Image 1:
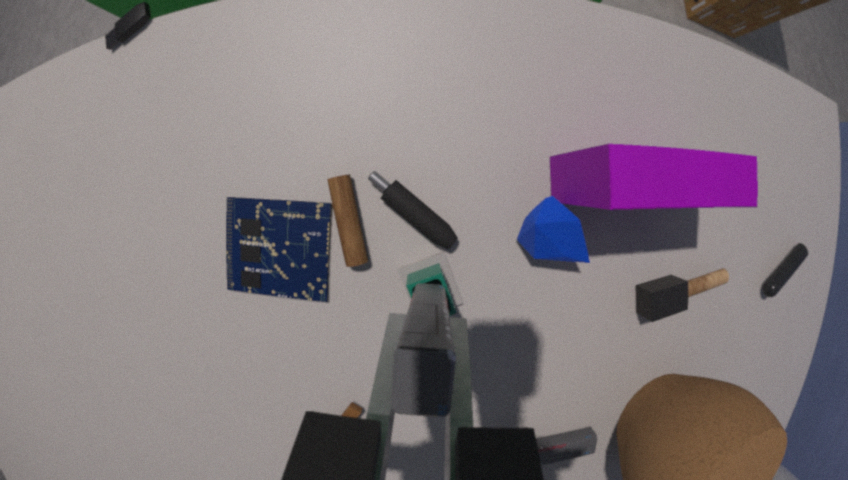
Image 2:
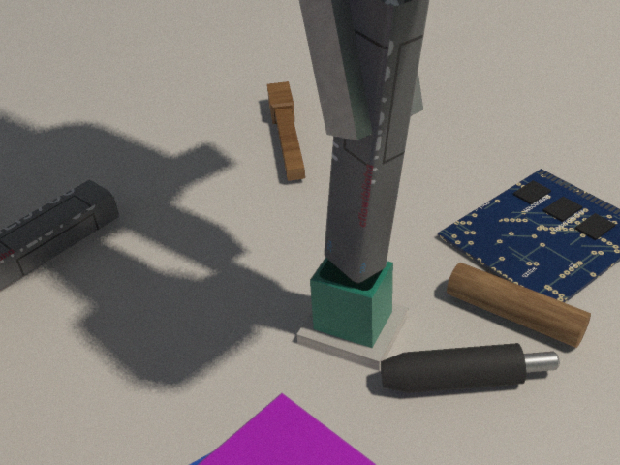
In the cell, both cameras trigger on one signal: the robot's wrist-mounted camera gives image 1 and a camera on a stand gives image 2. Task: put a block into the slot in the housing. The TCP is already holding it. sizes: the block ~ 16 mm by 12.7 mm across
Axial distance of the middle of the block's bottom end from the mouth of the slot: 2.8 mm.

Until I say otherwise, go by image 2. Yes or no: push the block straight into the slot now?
No. Swing the block's back end 5.9 degrees left and 2.8 degrees to the far side, pivoting on its tip. Roll it 24.4 degrees counterclockwise, as seen from its back end. Shift the block 1 mm left and 1 mm to the near side. Then push it straight in.
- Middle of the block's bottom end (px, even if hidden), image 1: [428, 302]
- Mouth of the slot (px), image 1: [431, 300]
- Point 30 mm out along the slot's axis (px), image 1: [434, 324]
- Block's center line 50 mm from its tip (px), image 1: [426, 335]
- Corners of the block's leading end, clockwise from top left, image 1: [417, 284], [443, 286], [440, 319], [415, 317]
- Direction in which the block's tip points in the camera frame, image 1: [0.03, -0.03, 1.00]
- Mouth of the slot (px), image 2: [351, 270]
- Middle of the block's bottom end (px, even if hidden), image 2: [354, 261]
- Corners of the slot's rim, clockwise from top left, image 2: [335, 248], [386, 263], [369, 292], [316, 277]
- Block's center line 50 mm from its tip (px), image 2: [371, 120]
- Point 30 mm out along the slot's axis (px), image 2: [349, 189]
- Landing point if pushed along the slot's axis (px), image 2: [354, 268]
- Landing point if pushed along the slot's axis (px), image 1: [428, 300]
